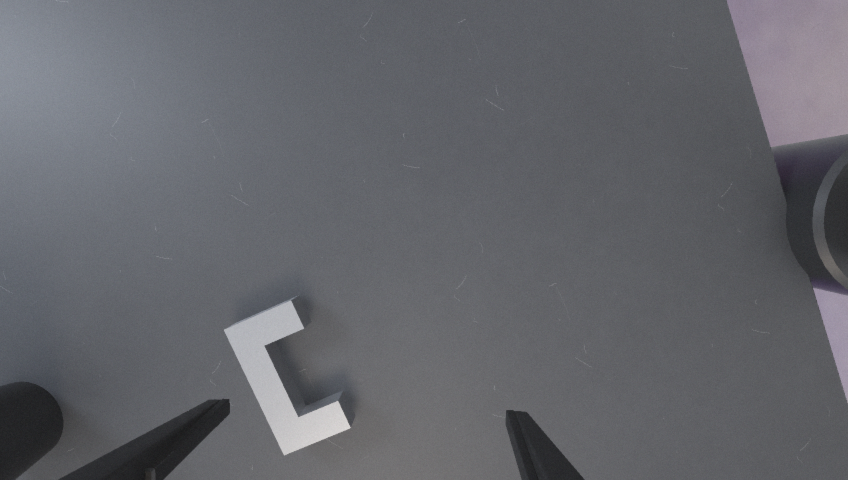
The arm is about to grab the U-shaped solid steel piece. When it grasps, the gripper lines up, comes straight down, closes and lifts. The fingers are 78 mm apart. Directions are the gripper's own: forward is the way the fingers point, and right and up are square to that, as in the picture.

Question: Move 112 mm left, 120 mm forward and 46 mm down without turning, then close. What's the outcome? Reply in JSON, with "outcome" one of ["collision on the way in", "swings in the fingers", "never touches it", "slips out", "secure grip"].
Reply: {"outcome": "collision on the way in"}

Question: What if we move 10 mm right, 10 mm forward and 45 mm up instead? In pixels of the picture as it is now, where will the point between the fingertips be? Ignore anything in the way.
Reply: (407, 249)

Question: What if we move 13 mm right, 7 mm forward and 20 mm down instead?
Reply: (412, 466)
